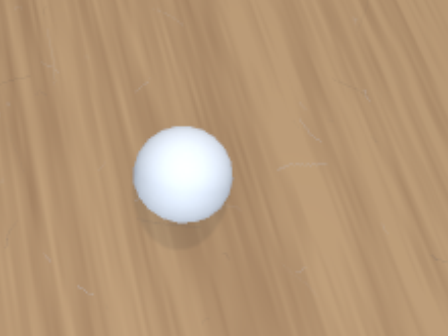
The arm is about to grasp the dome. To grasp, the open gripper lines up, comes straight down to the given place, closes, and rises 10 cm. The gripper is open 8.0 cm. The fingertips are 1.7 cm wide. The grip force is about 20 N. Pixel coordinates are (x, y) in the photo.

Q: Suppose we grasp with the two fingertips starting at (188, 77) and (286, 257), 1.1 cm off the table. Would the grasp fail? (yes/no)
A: yes
